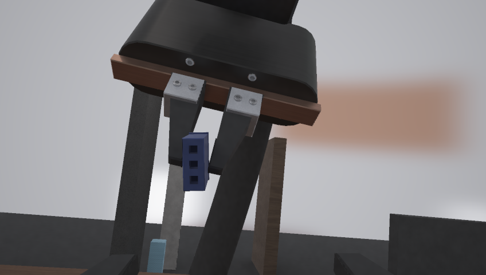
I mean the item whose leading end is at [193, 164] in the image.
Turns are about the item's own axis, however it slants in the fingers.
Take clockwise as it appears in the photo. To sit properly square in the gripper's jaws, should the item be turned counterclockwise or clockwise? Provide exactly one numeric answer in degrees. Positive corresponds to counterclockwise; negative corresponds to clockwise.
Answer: -13.9
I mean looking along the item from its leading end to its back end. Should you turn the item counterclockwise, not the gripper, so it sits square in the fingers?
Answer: no
